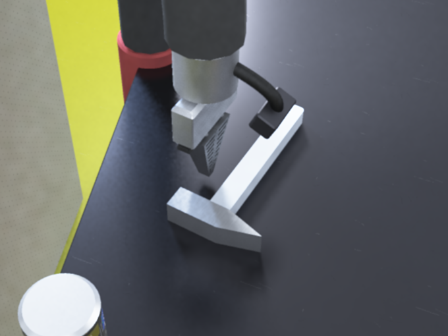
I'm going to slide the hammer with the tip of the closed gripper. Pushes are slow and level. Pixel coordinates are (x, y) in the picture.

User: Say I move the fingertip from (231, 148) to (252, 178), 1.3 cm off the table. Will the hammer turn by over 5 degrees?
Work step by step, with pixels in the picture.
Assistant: In the picture, it goes mostly down.
The center of mass is at (213, 212).
The push's line passes right of the center of mass.
Pushing down, right of the center of mass, turns it clockwise.
Answer: Yes
